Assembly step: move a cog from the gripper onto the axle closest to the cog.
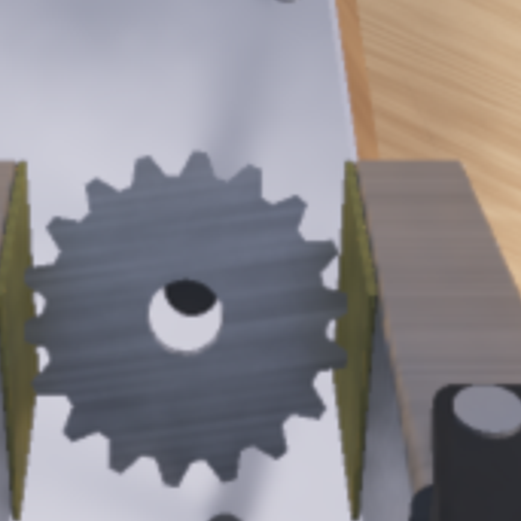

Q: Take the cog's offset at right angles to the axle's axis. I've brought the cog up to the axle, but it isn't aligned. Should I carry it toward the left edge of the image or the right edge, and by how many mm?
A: The right edge, 0.6 mm
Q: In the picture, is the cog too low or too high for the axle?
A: It's too low in the picture.
